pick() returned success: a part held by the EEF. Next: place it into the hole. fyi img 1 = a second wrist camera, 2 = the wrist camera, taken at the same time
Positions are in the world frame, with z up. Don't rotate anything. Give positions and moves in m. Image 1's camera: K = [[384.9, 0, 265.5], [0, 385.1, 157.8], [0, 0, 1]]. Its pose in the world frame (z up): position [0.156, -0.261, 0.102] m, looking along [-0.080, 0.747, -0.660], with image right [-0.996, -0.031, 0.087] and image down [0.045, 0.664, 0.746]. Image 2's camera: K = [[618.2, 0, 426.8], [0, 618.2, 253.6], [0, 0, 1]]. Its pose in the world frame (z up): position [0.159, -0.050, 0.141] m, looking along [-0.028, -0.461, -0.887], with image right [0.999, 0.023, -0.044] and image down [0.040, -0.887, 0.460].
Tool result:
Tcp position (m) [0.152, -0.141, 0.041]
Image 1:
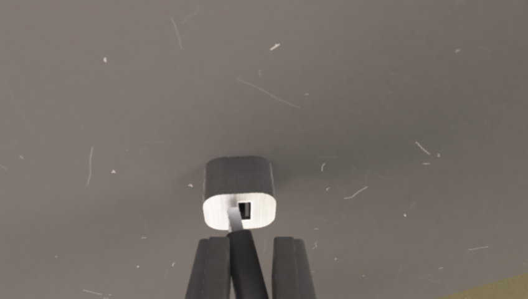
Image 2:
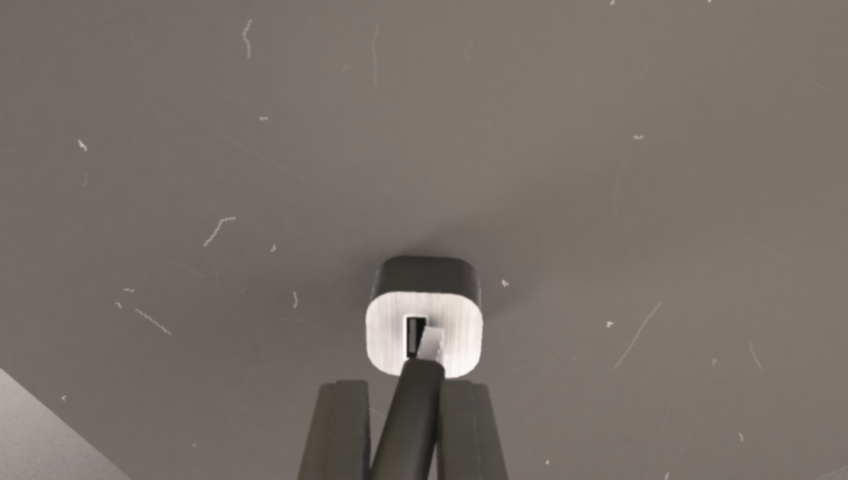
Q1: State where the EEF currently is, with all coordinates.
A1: [0.152, -0.141, 0.041]
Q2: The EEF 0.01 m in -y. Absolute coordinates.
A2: [0.152, -0.151, 0.041]
